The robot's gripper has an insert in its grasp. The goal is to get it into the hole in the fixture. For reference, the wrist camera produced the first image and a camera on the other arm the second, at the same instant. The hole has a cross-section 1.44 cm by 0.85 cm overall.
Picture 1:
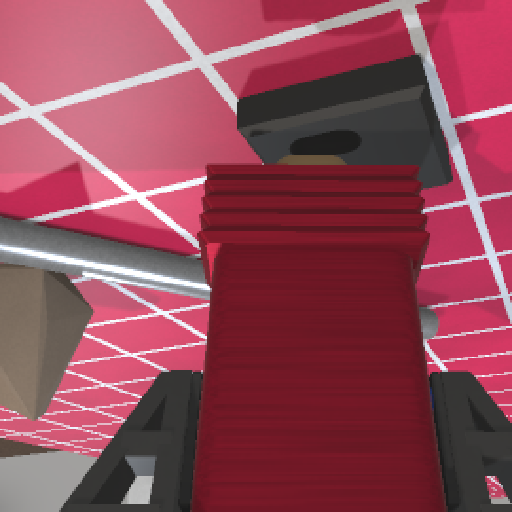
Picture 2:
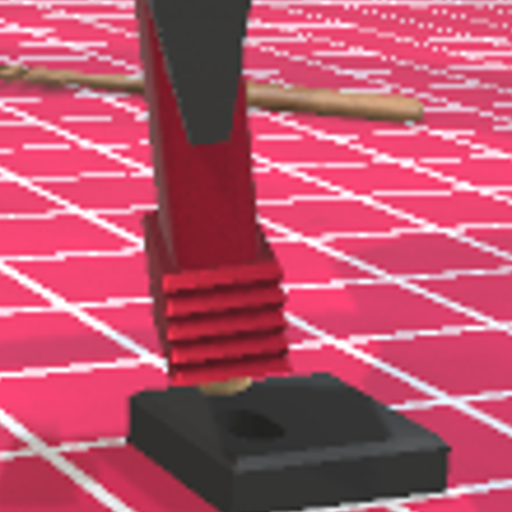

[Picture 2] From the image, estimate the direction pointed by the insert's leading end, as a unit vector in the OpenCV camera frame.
[0.08, 0.91, 0.41]
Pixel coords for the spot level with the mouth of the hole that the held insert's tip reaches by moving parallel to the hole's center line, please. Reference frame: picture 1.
(308,132)
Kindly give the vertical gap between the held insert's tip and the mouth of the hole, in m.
0.008
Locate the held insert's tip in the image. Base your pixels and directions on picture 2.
(222,378)
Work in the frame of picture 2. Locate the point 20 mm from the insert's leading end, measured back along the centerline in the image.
(208,244)
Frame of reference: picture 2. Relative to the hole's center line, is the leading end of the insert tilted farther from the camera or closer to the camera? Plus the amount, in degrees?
3° farther
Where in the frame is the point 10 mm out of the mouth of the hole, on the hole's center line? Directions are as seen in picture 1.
(328,190)
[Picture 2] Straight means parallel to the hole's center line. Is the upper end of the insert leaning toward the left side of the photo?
Yes
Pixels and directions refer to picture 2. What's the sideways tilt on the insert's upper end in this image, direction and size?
Left, 8°
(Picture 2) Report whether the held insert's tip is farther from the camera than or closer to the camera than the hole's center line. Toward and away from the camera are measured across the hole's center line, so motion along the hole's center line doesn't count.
Closer
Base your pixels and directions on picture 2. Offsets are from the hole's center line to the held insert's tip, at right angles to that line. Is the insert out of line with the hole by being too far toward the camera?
Yes
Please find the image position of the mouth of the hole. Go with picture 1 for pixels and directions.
(325,145)
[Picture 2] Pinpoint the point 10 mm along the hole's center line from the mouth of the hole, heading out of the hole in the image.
(251,359)
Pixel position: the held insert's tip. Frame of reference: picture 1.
(310,168)
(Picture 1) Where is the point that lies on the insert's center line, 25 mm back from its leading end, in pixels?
(313,290)
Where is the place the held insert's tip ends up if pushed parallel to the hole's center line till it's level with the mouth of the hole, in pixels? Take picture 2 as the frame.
(219,431)
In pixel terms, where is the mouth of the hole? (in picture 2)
(247,424)
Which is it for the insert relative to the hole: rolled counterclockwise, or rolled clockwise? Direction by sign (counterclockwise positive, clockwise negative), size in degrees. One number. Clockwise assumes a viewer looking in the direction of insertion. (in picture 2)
-20
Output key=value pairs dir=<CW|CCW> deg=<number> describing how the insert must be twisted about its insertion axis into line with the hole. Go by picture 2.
dir=CCW deg=20
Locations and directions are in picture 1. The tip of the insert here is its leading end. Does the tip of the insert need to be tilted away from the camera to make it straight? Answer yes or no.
no
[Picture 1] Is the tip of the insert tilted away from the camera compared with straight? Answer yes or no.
yes
